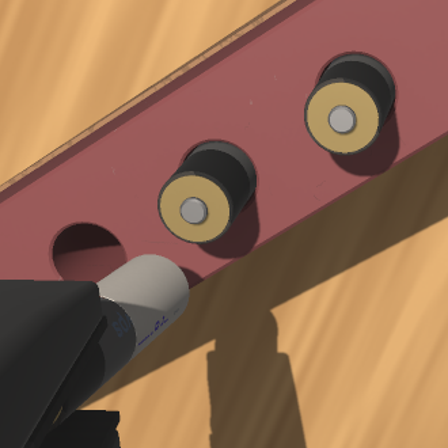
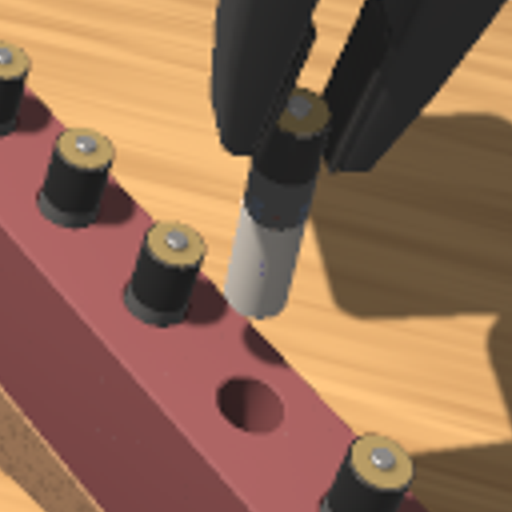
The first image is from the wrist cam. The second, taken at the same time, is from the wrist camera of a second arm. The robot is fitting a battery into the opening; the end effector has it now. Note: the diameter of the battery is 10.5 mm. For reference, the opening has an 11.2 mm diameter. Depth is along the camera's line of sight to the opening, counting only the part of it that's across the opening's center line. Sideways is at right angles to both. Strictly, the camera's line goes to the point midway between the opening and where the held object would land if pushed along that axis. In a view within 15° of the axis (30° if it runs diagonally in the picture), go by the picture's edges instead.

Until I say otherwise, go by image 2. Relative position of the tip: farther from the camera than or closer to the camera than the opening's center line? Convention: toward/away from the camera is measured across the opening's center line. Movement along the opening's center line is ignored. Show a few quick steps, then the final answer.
Image 2: tip at [255, 294], opening at [251, 403]
Image 1: tip at [154, 289], opening at [88, 259]
Let g be the gap along the axis, d the offset away from image 2's camera, and s the offset to the right in image 2
s ≈ -5.8 mm
In image 2 it looks 16.2 mm out along the axis: 0.67 g + 0.74 d + 0.01 s = 16.2
In image 1 it looks 9.5 mm across the axis (right is positive): 0.95 d + 0.3 s = 9.5
Solving: g = 11.2 mm, d = 11.8 mm
Answer: Farther

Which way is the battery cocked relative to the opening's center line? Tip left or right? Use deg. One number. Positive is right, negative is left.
5
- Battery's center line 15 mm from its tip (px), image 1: [116, 319]
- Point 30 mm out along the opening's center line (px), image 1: [13, 341]
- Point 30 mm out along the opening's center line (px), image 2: [301, 279]
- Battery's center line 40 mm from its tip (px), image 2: [293, 128]
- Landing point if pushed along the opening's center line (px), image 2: [238, 339]
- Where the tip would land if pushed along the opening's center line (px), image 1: [174, 261]

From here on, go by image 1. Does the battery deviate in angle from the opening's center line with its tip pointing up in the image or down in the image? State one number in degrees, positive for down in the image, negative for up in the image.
7

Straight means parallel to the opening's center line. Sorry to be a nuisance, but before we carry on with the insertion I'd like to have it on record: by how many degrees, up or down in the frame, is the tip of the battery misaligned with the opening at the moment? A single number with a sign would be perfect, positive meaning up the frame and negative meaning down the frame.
-7°
